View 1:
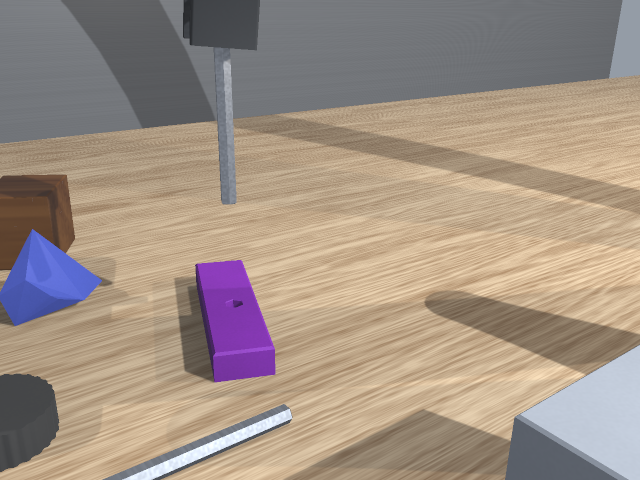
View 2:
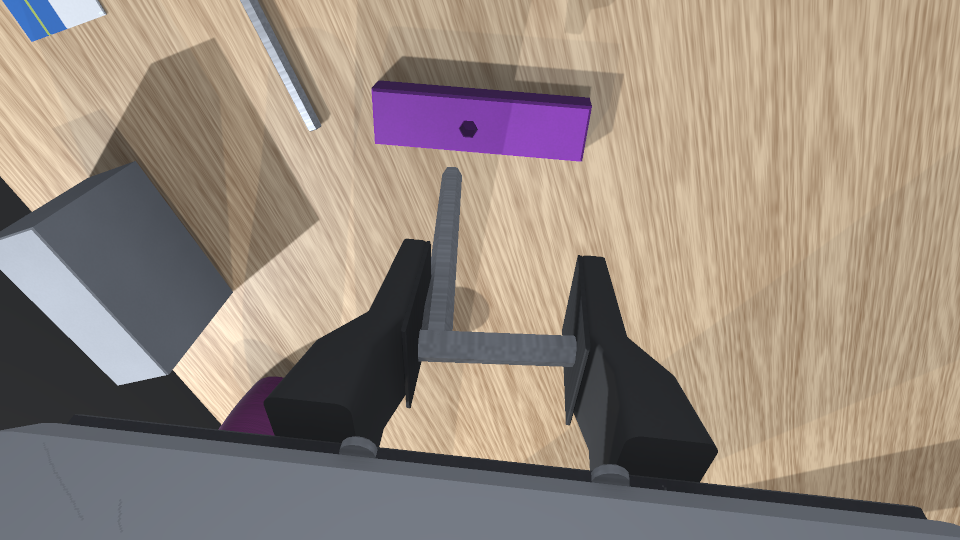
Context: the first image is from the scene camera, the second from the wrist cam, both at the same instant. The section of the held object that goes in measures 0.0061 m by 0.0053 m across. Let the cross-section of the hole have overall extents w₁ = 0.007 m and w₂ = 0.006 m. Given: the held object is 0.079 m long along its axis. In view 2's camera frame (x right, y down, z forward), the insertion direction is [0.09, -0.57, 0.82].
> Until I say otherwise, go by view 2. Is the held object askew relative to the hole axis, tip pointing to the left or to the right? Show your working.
Tip at (452, 174)
50 mm back along its center line: (443, 267)
If it were straight, that would be at (423, 266)
The difference has a component of 19.0 px to the right
At about 4.35 px/mm, that's 19.0 / 4.35 = 4.4 mm
Its back end leans asin(4.4 / 50) = 5° that way, so its tip points to the left
Answer: left
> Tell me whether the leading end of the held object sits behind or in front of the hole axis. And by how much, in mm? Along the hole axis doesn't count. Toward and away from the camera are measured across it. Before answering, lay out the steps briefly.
View 2: tip at (452, 174), hole at (468, 129)
View 1: tip at (229, 203), hole at (234, 303)
Let g be the gap along the axis, d the offset away from view 2's camera, and s the offset to the right in view 2
s ≈ -0.8 mm
In view 2 it looks 14.5 mm out along the axis: 0.36 g + 0.93 d + 0.01 s = 14.5
In view 1 it looks 36.8 mm out along the axis: 0.89 g - 0.06 d + 0.45 s = 36.8
Solving: g = 41.7 mm, d = -0.5 mm
Answer: in front, 0.5 mm
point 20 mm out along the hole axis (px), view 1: (232, 256)
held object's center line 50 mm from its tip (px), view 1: (222, 62)
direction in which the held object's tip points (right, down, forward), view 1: [0.01, 0.96, 0.28]
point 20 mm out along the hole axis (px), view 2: (462, 149)
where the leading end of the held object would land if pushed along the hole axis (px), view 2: (466, 127)
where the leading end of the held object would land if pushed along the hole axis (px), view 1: (232, 304)
